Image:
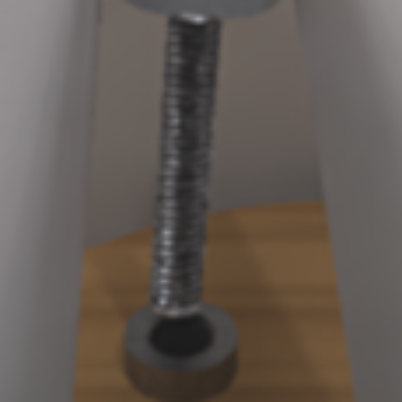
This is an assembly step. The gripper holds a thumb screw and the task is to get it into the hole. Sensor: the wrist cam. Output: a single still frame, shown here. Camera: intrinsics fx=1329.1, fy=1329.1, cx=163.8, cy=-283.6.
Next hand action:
Tilt the thumb screw's back end 4° left, pivoting on its leading end. Shift the thumb screw 1 mm right and 2 mm towards the camera. Then push it straight in.
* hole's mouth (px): [180, 333]
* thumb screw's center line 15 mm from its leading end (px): [185, 150]
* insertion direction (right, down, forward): [0.00, 0.98, 0.20]
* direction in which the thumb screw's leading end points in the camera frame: [-0.06, 0.98, 0.18]
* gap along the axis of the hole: 2 mm
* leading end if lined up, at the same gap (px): [180, 312]
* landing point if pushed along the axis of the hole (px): [174, 322]
